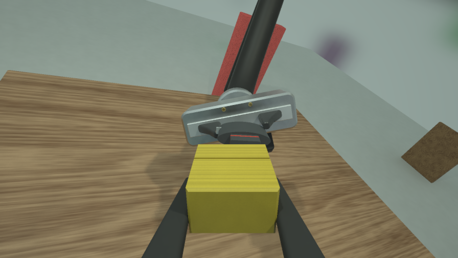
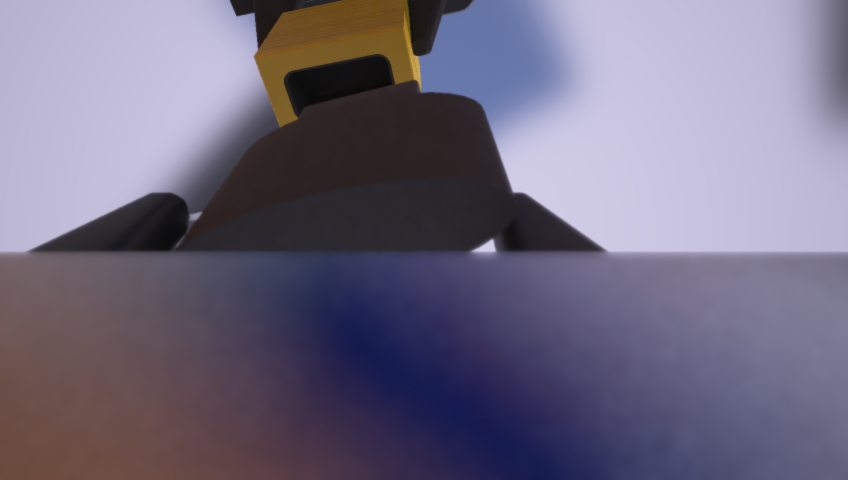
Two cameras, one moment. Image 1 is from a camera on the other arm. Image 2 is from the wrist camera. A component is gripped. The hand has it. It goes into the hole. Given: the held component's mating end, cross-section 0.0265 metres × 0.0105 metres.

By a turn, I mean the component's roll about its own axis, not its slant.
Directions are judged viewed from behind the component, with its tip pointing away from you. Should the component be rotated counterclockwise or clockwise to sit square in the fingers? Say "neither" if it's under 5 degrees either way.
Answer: Clockwise

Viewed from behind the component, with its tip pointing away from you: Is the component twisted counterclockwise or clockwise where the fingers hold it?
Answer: Counterclockwise

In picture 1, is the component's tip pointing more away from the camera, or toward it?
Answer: Toward

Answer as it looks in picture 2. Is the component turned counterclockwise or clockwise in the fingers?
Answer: Counterclockwise
